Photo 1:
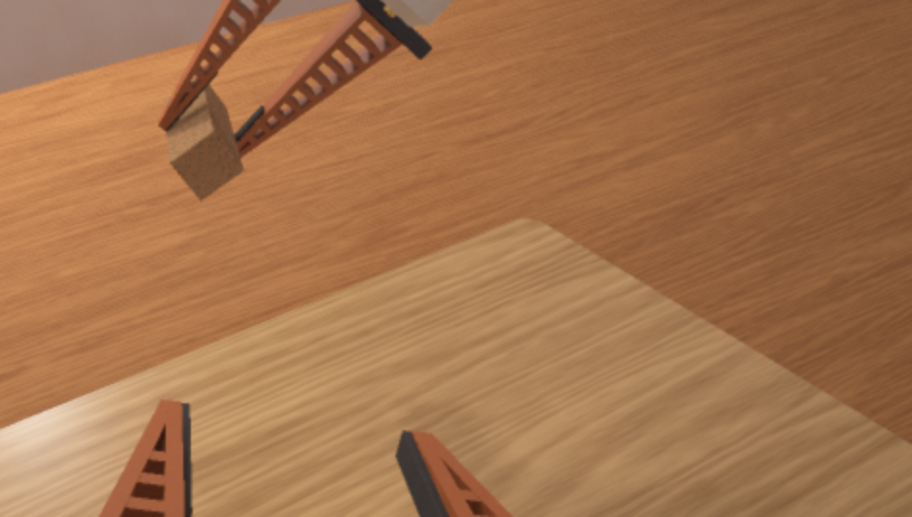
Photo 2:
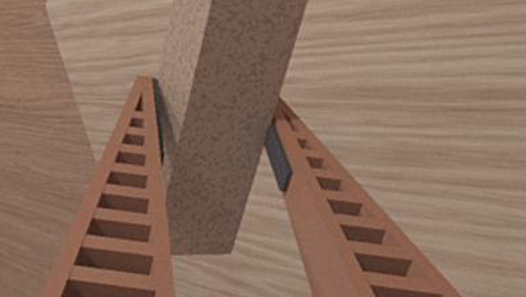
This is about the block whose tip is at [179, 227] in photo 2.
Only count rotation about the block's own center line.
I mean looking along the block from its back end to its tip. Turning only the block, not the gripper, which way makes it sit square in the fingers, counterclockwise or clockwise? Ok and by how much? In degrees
12.9° clockwise
